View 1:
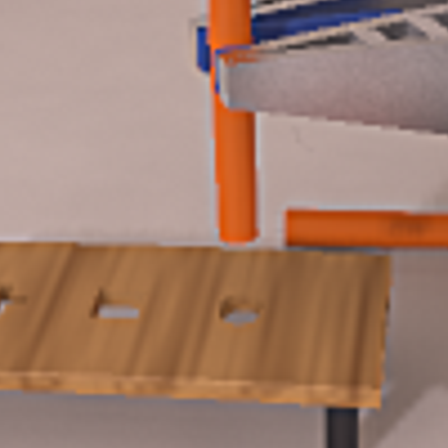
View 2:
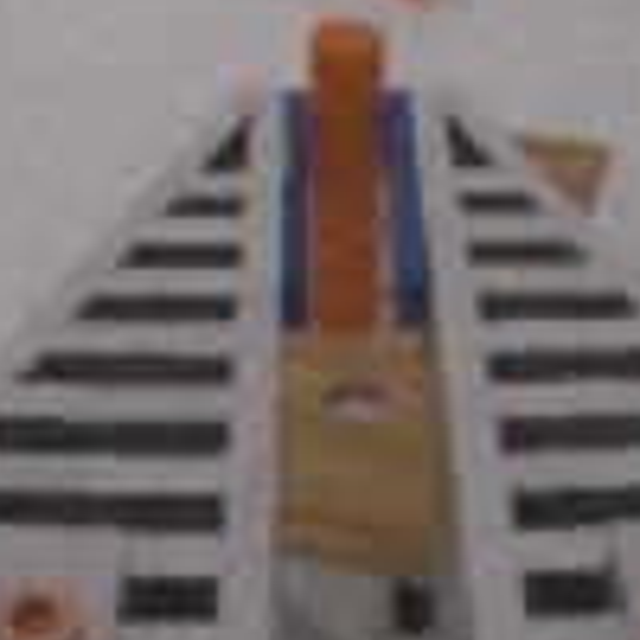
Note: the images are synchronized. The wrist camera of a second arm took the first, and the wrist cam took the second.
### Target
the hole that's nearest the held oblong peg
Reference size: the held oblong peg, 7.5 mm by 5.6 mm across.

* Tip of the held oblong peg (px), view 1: (238, 233)
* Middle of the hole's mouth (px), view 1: (240, 308)
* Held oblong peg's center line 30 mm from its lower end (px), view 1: (230, 29)
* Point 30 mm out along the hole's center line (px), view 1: (234, 124)
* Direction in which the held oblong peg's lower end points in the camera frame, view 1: [0.01, 0.77, 0.63]
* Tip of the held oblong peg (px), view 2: (344, 319)
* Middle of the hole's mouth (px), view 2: (356, 400)
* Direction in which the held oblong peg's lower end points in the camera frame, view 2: [0.00, 0.83, 0.55]
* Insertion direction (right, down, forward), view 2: [0.11, 0.84, 0.53]
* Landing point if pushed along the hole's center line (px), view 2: (355, 401)
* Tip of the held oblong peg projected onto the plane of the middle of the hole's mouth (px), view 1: (241, 309)
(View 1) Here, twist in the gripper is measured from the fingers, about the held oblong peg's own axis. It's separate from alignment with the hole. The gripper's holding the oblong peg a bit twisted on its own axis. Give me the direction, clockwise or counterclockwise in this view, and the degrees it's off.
Clockwise, 12°
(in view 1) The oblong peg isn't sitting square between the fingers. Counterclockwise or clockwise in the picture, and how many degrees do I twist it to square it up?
Counterclockwise, 12°
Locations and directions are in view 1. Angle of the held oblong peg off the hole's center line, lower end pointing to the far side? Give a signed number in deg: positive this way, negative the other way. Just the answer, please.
-6
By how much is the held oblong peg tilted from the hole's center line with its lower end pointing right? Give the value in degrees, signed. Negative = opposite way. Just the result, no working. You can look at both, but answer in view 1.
0
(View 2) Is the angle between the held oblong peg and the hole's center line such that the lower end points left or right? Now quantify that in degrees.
Left, 6 deg
